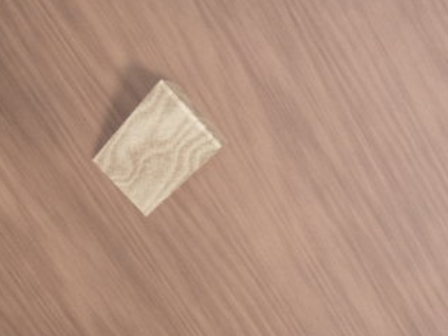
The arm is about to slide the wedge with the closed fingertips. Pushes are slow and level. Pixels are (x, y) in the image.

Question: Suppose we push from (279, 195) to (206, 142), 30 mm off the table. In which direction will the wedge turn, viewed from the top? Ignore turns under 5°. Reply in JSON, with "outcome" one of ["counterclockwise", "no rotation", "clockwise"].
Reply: {"outcome": "counterclockwise"}
